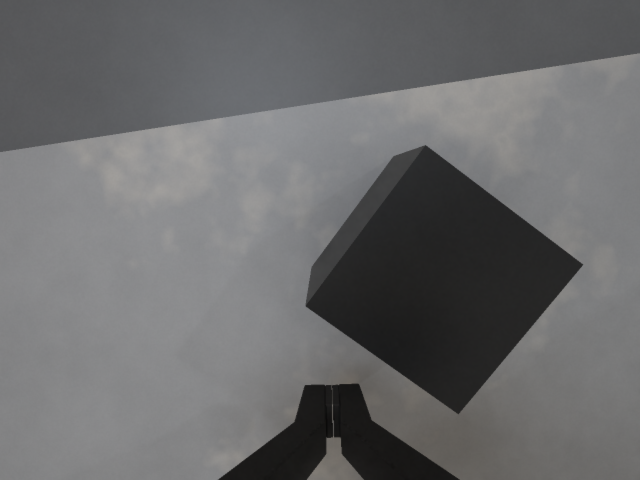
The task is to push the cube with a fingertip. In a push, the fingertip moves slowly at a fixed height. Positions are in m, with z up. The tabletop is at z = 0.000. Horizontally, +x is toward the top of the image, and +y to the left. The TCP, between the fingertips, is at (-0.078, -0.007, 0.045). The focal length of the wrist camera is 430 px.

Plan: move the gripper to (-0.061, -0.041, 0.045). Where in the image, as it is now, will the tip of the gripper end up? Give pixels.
(428, 354)

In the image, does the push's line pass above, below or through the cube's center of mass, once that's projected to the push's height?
Below it

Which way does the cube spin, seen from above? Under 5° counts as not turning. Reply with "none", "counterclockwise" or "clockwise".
counterclockwise
